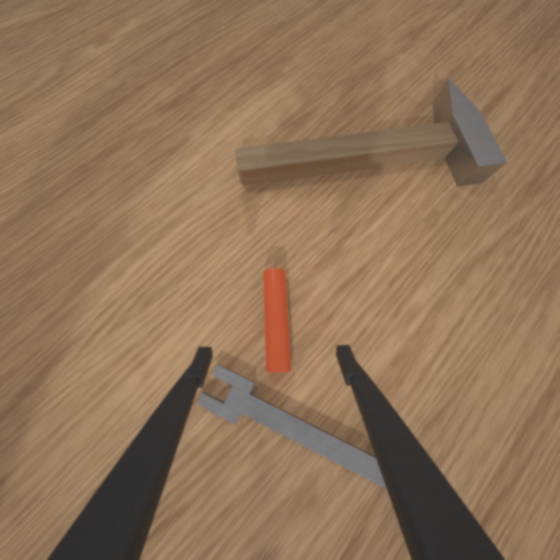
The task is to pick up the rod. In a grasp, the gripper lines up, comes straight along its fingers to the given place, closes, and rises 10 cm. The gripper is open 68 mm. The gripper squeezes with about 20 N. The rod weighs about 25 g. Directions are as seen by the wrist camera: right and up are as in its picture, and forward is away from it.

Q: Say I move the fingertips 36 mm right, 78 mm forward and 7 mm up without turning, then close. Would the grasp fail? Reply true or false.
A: true

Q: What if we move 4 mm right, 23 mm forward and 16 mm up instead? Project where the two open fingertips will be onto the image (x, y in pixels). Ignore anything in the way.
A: (227, 315) and (333, 314)

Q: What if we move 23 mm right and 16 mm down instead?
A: (254, 380) and (377, 378)
